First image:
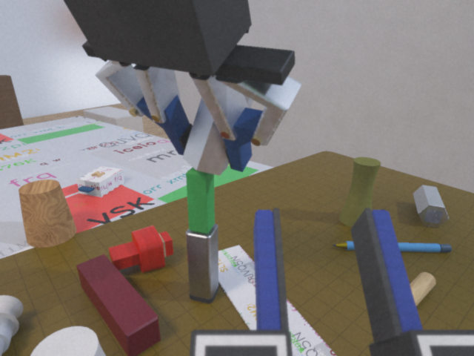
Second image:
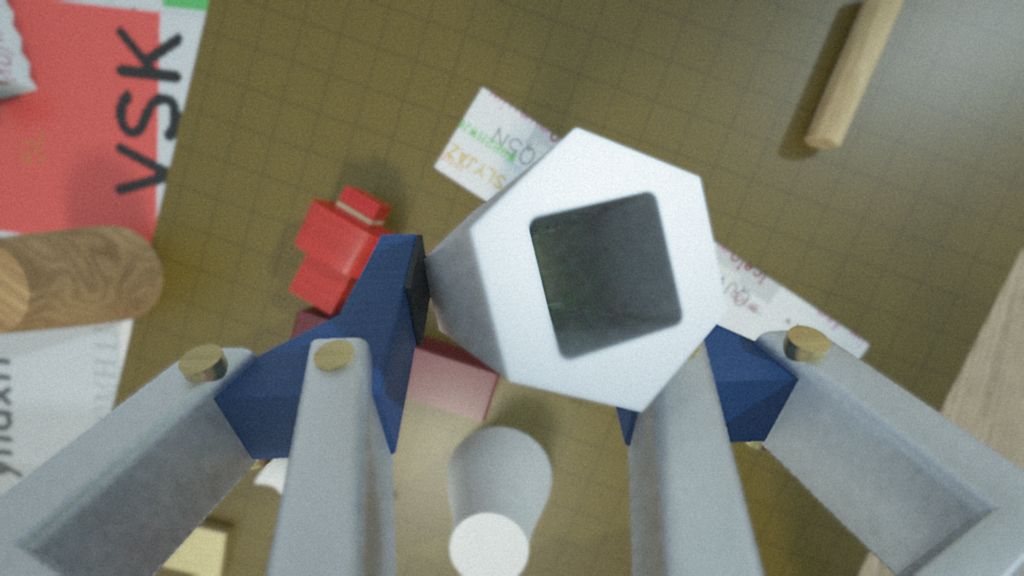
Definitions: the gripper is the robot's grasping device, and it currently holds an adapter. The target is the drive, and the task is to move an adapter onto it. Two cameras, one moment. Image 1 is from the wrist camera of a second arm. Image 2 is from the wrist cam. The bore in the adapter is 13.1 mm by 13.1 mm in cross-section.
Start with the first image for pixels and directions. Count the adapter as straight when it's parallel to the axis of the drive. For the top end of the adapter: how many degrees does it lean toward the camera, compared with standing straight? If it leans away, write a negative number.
+5.3°
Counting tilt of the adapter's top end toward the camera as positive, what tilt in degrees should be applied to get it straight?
-5.3°
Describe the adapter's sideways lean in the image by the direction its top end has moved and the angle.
Right, 18.9°
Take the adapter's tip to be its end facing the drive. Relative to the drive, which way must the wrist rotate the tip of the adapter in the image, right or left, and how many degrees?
Right, 18.9 degrees
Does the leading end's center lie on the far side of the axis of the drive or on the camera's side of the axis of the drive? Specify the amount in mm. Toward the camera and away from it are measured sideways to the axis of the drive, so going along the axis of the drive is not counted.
camera's side, 3.1 mm
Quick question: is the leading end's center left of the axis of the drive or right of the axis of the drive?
right
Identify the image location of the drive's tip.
(200, 168)
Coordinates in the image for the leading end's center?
(205, 163)
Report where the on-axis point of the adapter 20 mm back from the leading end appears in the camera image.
(216, 130)
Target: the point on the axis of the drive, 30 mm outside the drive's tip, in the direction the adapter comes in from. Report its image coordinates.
(198, 115)
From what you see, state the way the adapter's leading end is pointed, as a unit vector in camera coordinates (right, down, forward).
[-0.35, 0.83, 0.44]
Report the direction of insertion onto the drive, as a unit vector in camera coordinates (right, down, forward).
[-0.02, 0.91, 0.42]
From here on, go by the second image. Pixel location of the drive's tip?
(469, 274)
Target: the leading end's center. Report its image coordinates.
(488, 280)
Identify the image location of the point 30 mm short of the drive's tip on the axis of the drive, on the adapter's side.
(439, 296)
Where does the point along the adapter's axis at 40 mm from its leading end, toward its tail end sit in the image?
(572, 275)
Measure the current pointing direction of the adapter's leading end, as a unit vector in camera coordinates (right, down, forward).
[-0.27, -0.01, 0.96]
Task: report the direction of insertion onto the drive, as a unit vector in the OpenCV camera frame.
[0.04, -0.13, 0.99]
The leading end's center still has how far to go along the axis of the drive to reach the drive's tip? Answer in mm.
4.1 mm
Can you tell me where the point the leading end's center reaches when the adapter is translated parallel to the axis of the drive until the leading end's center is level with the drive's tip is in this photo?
(490, 278)
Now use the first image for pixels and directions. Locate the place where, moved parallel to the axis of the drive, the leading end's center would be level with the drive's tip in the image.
(205, 170)
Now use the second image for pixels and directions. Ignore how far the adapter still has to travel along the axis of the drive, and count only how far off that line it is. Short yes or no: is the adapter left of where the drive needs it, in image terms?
No
